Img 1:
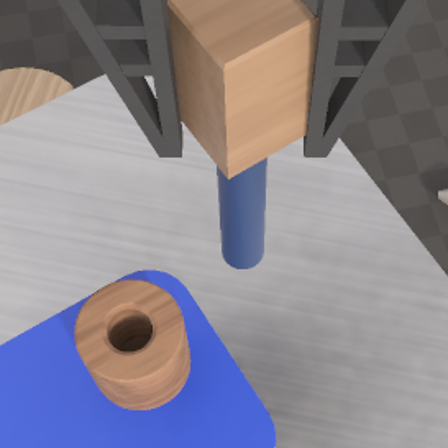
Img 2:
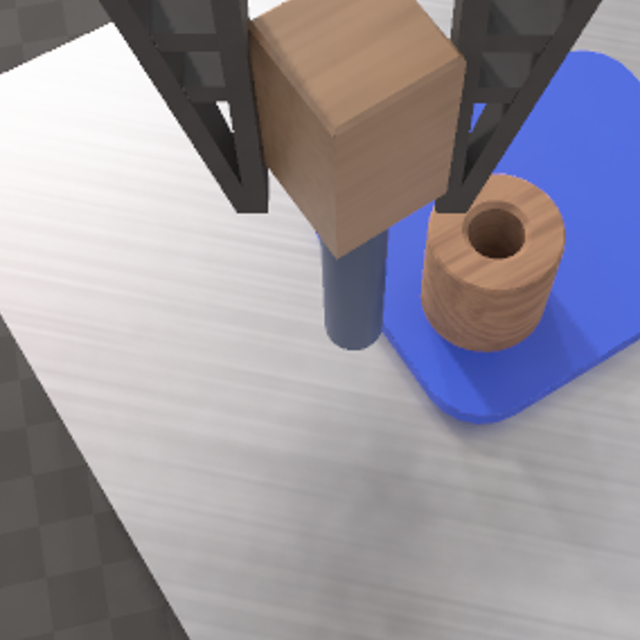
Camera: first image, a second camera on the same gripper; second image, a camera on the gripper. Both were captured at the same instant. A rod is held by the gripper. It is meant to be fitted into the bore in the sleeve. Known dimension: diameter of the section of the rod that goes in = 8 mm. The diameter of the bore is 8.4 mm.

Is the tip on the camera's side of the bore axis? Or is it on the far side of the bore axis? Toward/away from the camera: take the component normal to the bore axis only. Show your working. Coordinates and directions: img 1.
Img 1: tip at (242, 251), bore at (129, 328)
Img 2: tip at (353, 325), bore at (497, 230)
Let g be the gap along the axis, d the offset away from img 1's camera, and s the offset to the right in img 1
s ≈ 23.1 mm
In img 1 it looks 6.2 mm out along the axis: 0.36 g + 0.91 d - 0.19 s = 6.2
In img 2 it looks -16.7 mm out along the axis: 0.52 g - 0.78 d - 0.34 s = -16.7
Solving: g = 0.3 mm, d = 11.5 mm
Final answer: far side
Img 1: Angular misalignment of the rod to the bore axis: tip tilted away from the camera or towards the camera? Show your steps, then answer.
If it were straight, the rod would be seen about 25° from end-on
It's seen about 28° from end-on
Its rear end leans 28 - 25 = 3° away from the camera, so its tip points towards the camera
Final answer: towards
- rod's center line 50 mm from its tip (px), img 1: (240, 78)
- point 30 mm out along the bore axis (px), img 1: (103, 260)
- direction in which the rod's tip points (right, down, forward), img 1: [-0.02, 0.42, 0.91]
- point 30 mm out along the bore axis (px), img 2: (525, 103)
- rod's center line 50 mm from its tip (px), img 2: (354, 125)
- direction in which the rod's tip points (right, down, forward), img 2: [-0.03, 0.33, 0.94]
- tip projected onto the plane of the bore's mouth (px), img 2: (353, 326)
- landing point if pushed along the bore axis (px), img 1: (242, 252)
